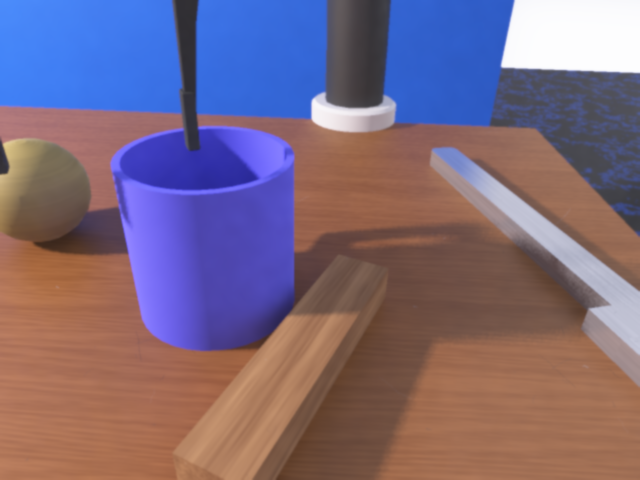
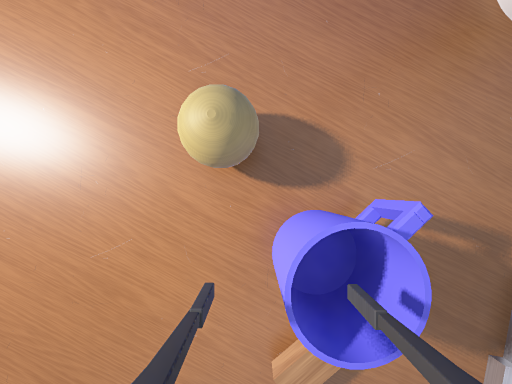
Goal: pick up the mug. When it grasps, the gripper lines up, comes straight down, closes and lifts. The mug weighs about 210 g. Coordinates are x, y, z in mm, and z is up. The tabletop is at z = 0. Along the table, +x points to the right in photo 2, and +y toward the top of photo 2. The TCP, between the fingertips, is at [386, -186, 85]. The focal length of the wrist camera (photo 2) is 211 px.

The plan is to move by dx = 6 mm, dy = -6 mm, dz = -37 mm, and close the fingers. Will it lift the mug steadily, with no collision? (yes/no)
yes

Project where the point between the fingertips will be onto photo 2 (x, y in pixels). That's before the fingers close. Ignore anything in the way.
[282, 274]

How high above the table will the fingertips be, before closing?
48 mm
